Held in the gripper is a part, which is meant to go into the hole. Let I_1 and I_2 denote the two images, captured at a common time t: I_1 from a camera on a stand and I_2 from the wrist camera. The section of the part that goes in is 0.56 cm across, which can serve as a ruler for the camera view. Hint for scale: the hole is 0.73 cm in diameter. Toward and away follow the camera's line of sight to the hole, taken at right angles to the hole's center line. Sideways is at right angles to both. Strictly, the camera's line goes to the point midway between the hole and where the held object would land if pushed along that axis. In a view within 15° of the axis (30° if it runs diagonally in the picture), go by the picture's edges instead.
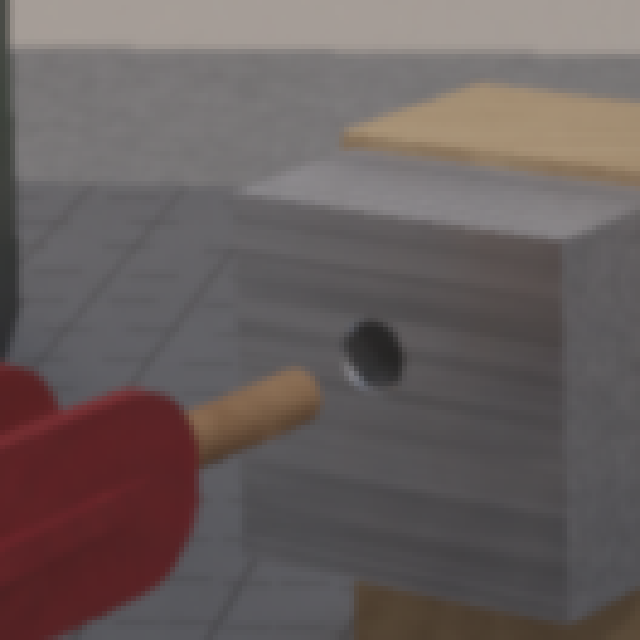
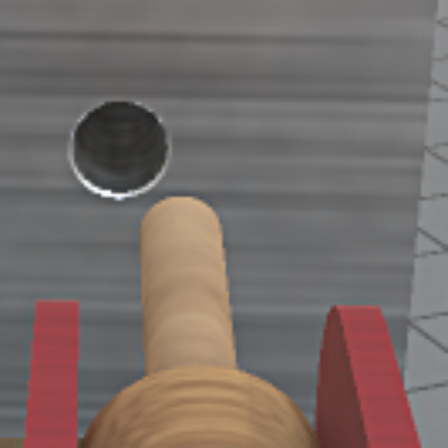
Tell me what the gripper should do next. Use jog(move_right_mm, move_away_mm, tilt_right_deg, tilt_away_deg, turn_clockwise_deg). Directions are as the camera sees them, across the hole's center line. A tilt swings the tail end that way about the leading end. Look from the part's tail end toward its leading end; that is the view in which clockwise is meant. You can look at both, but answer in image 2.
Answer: jog(-4.1, 0.8, 0, 0, 0)
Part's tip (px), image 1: [298, 396]
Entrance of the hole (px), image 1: [373, 355]
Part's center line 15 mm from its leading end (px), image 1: [209, 434]
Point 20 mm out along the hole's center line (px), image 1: [260, 403]
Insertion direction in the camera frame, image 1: [0.63, -0.16, 0.76]
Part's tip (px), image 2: [180, 234]
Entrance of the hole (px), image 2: [119, 149]
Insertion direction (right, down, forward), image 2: [0.01, -0.47, 0.88]
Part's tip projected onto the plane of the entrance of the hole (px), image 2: [172, 136]
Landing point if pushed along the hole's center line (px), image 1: [405, 351]
